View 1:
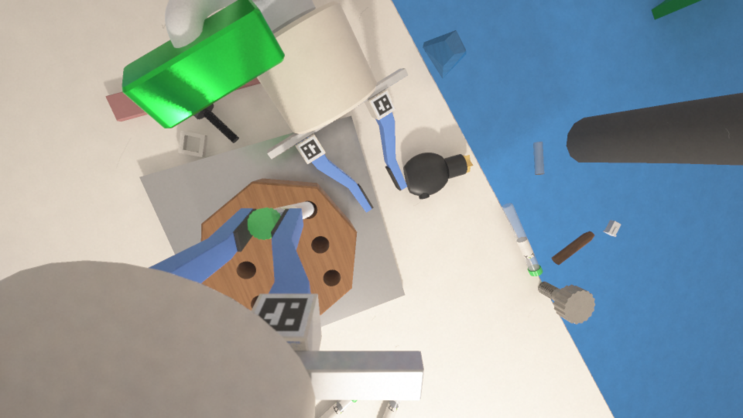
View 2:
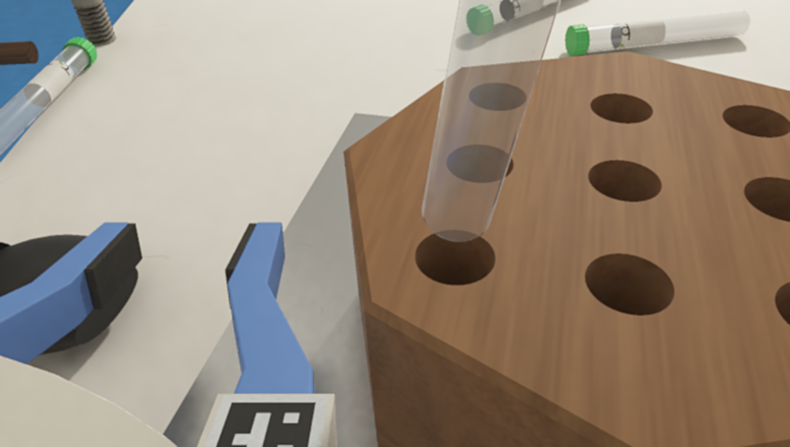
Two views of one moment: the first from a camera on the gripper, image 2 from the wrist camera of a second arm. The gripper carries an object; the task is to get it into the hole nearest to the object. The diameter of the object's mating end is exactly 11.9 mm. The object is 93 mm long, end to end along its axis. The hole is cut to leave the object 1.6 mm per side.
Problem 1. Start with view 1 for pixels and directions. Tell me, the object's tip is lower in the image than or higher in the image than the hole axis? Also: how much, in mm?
2.6 mm higher

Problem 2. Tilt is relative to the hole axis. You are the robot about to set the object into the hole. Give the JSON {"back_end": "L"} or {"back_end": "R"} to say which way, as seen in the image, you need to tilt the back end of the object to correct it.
{"back_end": "R"}

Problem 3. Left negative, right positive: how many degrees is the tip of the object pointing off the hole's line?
10.6°

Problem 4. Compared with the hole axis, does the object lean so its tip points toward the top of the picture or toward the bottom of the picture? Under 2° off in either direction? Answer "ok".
Down

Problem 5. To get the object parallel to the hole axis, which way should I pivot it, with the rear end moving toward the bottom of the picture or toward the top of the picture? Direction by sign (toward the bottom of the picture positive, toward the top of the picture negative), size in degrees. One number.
4.4
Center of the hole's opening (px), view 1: (308,210)
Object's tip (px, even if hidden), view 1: (306,209)
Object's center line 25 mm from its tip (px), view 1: (298,211)
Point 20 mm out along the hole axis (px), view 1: (307,214)
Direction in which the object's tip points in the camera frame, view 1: [0.00, -0.08, 1.00]
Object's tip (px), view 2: (455,217)
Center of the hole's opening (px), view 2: (454,256)
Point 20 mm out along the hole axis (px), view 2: (458,169)
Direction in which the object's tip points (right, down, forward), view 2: [-0.08, 0.64, 0.76]
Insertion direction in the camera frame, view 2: [0.03, 0.76, 0.65]
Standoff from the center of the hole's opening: 11.9 mm
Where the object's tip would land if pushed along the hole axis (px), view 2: (453,266)
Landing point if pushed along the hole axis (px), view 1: (306,206)
